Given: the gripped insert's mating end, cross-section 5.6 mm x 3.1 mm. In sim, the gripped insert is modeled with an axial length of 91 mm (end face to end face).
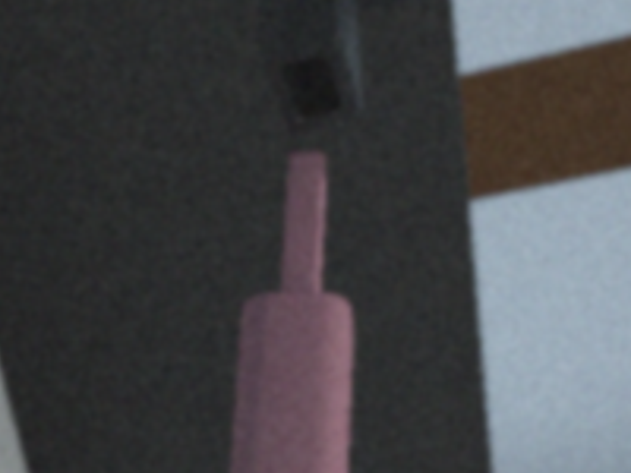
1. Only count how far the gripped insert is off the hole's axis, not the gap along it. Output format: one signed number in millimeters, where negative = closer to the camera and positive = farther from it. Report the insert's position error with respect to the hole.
7.9
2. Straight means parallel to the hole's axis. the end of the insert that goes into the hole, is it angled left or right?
right
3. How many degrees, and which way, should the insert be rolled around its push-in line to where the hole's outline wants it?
11° counterclockwise.
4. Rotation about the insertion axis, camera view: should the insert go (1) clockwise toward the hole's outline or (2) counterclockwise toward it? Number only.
2
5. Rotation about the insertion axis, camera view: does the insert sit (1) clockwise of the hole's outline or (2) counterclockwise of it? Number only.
1
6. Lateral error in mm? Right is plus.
-0.7 mm
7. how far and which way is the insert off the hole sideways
0.7 mm left
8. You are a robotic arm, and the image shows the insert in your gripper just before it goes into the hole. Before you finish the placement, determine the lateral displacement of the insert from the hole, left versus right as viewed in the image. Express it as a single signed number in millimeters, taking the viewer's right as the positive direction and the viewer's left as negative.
-0.7 mm
